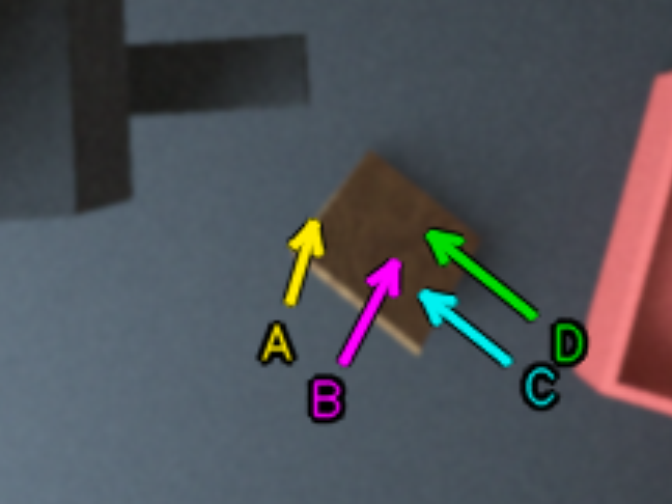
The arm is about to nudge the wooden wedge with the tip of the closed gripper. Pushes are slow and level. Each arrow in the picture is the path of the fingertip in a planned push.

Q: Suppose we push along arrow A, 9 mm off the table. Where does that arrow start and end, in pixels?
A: From (290, 301) to (313, 224)

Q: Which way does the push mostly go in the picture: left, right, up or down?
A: up

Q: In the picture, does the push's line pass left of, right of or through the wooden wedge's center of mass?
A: Left of it

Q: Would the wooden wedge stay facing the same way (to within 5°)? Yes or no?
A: No
